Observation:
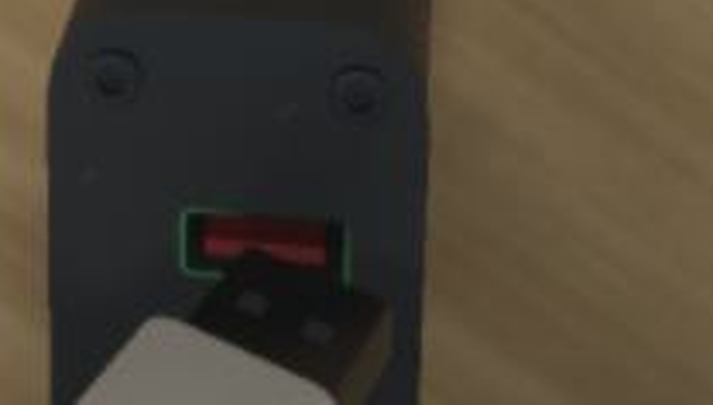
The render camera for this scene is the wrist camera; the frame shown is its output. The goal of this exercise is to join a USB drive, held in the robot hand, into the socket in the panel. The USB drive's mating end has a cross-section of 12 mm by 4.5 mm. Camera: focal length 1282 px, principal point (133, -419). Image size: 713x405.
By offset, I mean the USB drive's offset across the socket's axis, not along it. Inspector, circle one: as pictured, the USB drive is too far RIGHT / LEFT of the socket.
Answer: Right

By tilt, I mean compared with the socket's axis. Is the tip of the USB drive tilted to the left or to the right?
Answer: The tip is tilted to the right.

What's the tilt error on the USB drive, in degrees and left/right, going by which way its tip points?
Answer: 25° right

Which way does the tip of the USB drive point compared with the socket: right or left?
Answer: Right
